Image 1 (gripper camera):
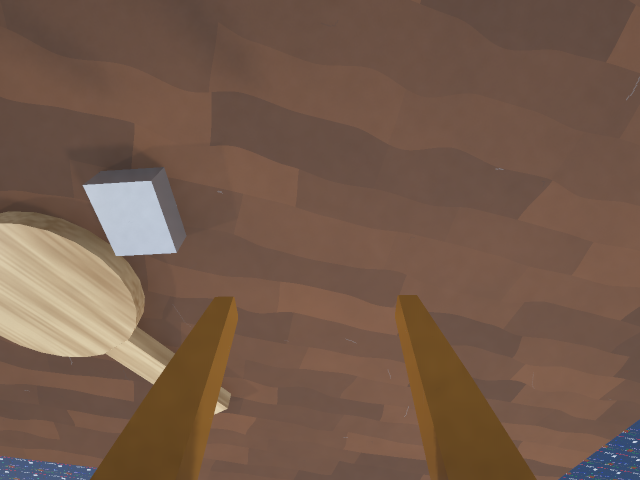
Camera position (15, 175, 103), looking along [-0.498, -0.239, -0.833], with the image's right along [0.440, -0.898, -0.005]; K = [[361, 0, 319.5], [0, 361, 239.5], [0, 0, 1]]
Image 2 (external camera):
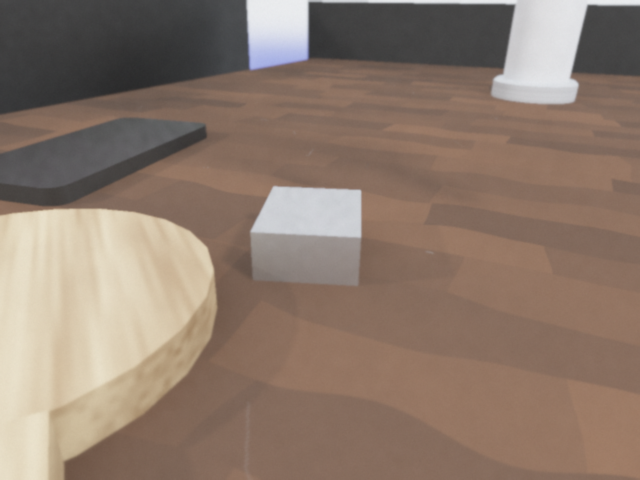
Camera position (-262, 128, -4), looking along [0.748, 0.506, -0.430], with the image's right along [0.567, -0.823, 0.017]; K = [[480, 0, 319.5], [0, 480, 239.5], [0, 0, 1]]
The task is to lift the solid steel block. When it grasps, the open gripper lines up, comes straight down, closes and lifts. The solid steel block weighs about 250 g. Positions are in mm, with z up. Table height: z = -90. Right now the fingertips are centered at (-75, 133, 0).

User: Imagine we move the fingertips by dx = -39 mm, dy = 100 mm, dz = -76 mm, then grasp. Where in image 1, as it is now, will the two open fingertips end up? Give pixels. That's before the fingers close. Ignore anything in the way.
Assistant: (66, 195) and (178, 194)

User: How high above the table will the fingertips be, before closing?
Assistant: 14 mm

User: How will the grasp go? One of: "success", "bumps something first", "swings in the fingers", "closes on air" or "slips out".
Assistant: success
